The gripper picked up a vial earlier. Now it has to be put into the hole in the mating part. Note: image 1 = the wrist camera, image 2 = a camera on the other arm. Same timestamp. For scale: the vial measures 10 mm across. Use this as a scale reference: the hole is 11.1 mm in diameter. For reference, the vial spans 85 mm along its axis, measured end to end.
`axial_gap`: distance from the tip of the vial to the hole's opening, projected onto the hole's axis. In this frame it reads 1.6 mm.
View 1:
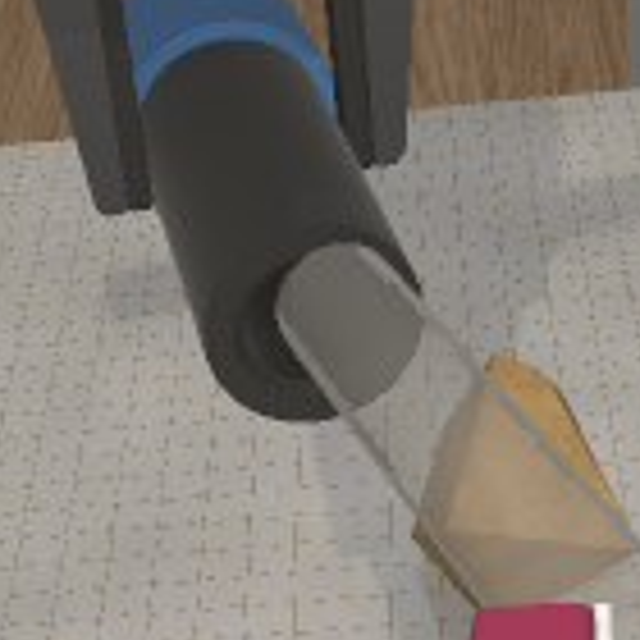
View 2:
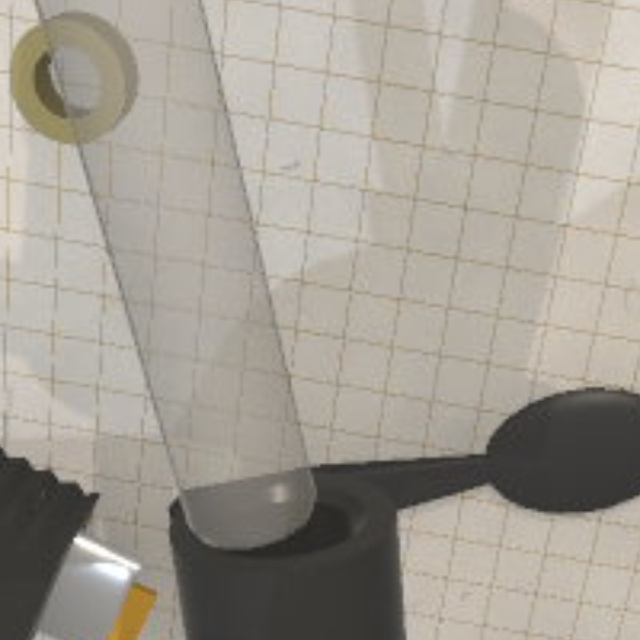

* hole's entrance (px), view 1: [314, 325]
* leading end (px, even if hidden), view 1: [335, 300]
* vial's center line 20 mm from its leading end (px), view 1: [415, 398]
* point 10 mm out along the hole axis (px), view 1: [340, 386]
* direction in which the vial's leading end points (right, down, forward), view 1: [-0.31, -0.40, 0.86]
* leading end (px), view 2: [254, 516]
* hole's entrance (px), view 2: [283, 519]
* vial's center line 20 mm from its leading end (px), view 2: [188, 266]
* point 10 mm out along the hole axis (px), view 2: [269, 398]
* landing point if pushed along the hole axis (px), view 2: [256, 535]
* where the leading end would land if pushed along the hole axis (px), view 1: [330, 290]
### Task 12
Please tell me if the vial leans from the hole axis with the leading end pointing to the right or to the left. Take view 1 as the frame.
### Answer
left
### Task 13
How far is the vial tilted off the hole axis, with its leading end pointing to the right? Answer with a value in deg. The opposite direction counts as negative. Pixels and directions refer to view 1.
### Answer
-6.8
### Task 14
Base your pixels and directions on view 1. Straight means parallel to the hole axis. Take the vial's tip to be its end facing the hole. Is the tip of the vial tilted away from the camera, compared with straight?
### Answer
Yes
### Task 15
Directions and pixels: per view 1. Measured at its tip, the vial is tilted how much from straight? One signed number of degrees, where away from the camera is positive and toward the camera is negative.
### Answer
+4.2°
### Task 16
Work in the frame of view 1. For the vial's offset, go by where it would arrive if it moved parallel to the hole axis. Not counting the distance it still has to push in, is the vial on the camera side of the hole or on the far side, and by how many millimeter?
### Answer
On the camera side, 2.3 mm.
